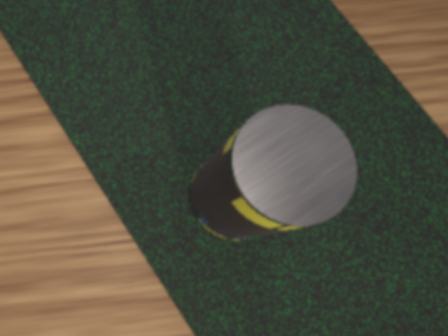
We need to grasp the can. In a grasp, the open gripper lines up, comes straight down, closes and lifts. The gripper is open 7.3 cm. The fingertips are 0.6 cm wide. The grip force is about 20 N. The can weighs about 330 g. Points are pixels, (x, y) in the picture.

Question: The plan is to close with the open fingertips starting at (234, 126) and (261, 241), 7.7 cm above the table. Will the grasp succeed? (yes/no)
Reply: yes
